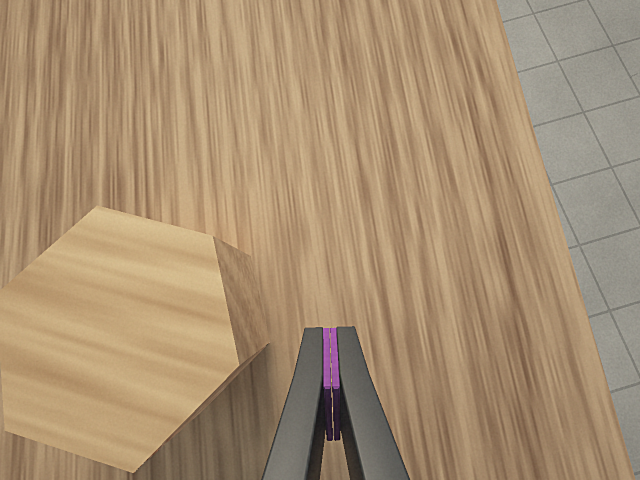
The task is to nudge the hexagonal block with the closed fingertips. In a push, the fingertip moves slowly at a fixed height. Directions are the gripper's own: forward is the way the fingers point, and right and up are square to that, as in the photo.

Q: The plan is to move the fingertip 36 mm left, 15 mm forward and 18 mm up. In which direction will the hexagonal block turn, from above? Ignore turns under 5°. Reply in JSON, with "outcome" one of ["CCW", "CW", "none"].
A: {"outcome": "CCW"}

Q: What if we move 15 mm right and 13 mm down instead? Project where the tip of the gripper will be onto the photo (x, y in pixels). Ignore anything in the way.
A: [378, 381]

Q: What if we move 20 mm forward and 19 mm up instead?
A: [327, 264]
